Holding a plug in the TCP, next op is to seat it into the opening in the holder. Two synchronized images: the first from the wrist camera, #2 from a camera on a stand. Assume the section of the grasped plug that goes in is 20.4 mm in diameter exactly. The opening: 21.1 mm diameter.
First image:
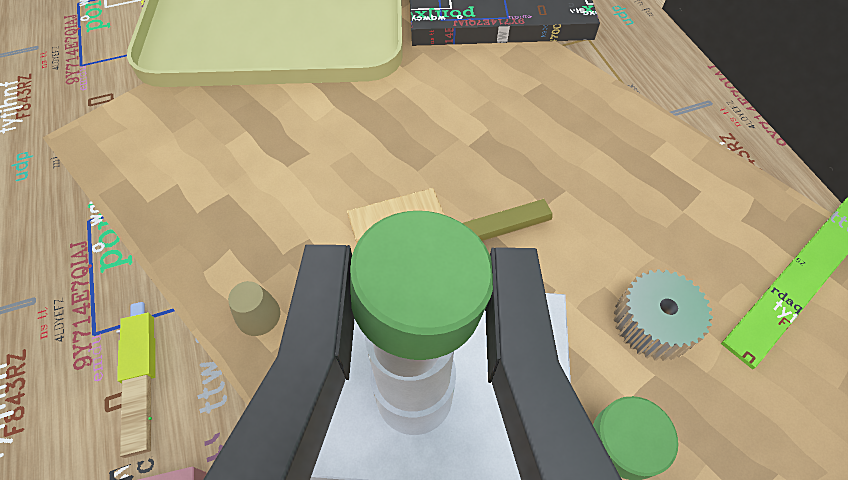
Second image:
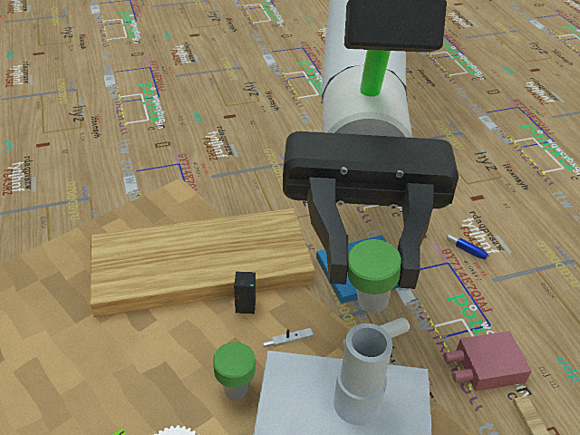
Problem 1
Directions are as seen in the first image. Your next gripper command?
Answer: Tilt the plug's top 7° left and 3° to the near side, pivoting on its lower end. Move the plug 1.0 mm right and 11.5 mm to the far side. Then guide it straight in.
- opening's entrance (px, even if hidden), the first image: [410, 335]
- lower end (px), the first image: [407, 344]
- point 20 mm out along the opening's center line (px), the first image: [408, 309]
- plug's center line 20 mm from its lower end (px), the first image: [414, 308]
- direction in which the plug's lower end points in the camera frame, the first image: [-0.11, 0.56, 0.82]
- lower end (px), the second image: [373, 300]
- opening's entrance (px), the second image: [369, 342]
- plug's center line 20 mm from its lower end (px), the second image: [373, 279]
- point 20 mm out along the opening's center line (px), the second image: [373, 321]
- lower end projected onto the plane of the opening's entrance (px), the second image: [368, 326]
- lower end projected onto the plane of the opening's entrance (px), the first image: [409, 373]
